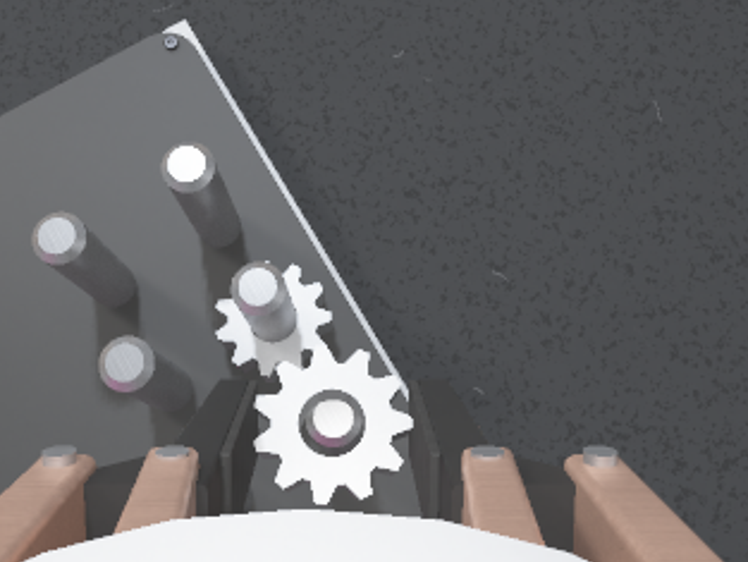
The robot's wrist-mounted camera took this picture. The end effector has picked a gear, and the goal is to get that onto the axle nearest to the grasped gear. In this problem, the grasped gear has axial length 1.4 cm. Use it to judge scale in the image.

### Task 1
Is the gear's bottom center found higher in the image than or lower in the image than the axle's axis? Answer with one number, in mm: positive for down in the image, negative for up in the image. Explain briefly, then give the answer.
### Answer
Bottom at (332, 431), axle at (333, 417)
Gap along the axis ≈ 7.6 mm
Pushed straight on, it lands at (333, 434)
Its miss has a component of 16.8 px down in the image
Scale that way ≈ 4.91 px/mm
Offset = 16.8 / 4.91 = 3.4 mm
Answer: +3.4

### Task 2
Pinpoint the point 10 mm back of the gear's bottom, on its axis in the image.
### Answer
(332, 425)

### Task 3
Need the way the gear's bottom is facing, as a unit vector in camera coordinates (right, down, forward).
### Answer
[0.00, 0.25, 0.97]

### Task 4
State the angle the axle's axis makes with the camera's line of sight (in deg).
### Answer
5°

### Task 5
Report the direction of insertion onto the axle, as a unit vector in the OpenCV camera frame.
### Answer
[0.02, 0.21, 0.98]

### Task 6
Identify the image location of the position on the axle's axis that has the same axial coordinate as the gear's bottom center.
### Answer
(332, 414)
